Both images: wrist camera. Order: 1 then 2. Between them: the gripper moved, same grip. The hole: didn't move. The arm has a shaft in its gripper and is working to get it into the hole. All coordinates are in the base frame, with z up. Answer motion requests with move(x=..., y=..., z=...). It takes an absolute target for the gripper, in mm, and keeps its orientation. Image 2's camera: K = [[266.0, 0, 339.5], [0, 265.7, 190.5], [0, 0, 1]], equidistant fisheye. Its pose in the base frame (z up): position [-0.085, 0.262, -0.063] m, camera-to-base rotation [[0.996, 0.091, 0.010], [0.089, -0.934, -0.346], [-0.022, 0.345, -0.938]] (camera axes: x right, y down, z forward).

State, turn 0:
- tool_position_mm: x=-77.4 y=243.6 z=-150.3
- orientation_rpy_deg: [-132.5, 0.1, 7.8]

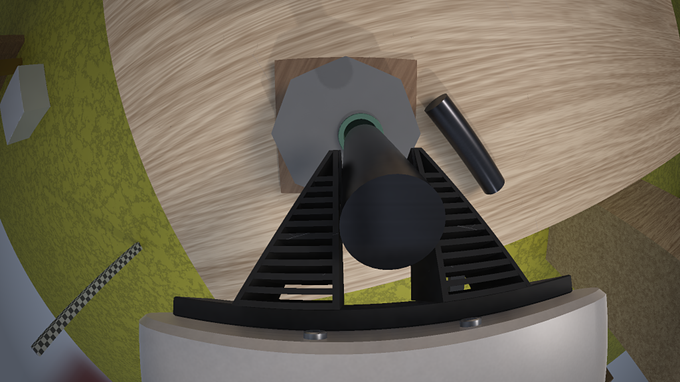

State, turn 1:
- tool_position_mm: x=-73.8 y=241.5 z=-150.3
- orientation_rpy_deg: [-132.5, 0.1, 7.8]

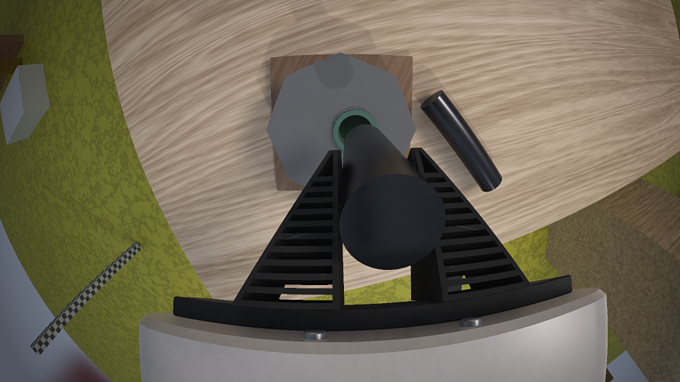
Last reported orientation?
[-132.5, 0.1, 7.8]
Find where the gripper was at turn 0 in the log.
x=-77.4 y=243.6 z=-150.3
